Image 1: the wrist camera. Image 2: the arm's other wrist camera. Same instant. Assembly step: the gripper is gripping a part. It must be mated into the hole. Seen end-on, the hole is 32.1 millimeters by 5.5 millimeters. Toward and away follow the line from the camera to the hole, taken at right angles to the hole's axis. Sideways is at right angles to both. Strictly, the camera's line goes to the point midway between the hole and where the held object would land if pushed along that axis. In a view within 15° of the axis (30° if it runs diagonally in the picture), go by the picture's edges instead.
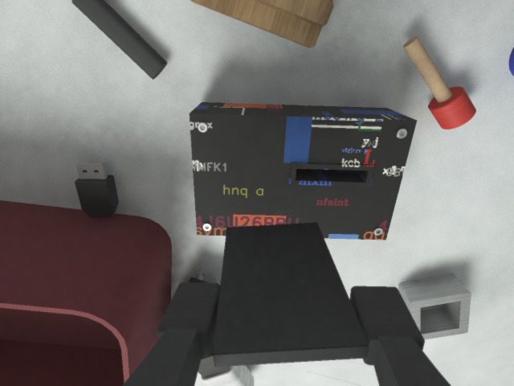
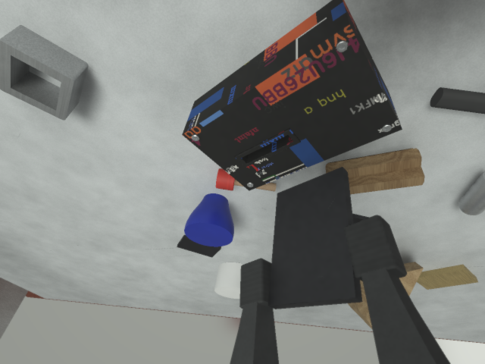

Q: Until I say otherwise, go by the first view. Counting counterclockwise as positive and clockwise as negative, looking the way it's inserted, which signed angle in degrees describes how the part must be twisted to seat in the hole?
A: -4°
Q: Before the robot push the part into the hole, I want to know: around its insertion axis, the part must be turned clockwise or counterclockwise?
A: Clockwise
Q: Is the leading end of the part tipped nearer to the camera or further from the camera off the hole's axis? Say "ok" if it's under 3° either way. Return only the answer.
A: ok
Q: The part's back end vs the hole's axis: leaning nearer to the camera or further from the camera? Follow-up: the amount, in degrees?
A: further, 1°
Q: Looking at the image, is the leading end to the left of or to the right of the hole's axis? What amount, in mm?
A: left, 28 mm
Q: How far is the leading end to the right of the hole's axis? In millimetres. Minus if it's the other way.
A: -28
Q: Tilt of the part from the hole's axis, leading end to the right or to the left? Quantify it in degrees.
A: left, 2°
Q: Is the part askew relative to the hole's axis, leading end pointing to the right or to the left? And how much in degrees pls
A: left, 2°
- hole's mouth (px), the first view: (331, 175)
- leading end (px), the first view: (272, 229)
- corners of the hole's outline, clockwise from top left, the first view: (296, 168), (368, 170), (366, 182), (295, 180)
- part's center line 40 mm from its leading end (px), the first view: (286, 328)
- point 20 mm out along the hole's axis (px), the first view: (343, 194)
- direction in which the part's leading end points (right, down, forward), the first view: [-0.03, -0.42, 0.90]
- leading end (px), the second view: (309, 183)
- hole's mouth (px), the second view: (265, 150)
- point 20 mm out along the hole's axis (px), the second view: (263, 178)
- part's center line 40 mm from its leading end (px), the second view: (310, 282)
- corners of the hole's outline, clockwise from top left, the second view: (240, 158), (287, 135), (293, 141), (246, 163)
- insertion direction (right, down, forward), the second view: [0.12, -0.78, 0.62]
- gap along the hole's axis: 39 mm
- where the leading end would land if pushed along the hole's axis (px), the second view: (307, 121)
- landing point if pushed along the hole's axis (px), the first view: (267, 183)
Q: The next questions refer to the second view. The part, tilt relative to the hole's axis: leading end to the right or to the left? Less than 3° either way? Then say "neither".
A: neither
